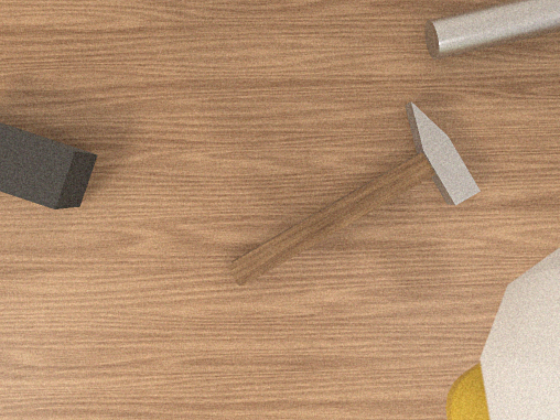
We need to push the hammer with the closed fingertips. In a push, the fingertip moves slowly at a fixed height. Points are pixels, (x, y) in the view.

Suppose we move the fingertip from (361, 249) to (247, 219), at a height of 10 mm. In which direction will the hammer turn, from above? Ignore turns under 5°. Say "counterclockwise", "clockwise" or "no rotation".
clockwise
